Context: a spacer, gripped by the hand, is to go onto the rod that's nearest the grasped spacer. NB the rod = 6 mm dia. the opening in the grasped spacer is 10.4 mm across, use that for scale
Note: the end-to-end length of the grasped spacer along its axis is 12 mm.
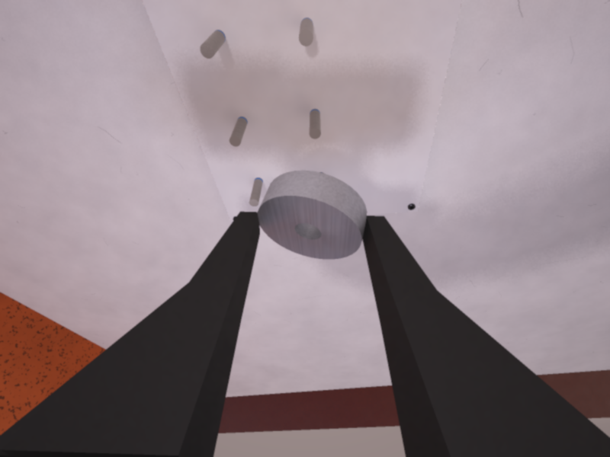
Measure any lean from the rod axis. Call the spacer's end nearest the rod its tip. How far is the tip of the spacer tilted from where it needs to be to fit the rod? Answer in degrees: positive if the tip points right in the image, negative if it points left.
+15°
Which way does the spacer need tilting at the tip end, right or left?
Left
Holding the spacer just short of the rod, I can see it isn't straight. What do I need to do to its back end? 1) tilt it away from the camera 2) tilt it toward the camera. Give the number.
2
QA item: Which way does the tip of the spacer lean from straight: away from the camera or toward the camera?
The tip leans 11° toward the camera.
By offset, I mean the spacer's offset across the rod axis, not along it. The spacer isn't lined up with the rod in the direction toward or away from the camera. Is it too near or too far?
Too far
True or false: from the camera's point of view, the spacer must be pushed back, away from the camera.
False
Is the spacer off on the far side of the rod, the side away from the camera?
Yes
